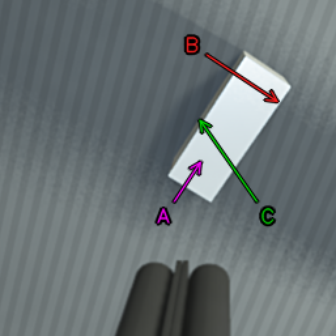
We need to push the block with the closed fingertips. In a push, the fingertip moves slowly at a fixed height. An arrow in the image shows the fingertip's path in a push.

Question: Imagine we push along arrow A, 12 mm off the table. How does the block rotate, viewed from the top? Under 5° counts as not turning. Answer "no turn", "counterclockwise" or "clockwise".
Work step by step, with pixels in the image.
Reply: The push goes from (174, 201) to (200, 162).
In the image, it goes mostly up.
The center of mass is at (227, 125).
The push's line passes through the center of mass.
Pushing up, through the center of mass, slides it with almost no turn.
Answer: no turn
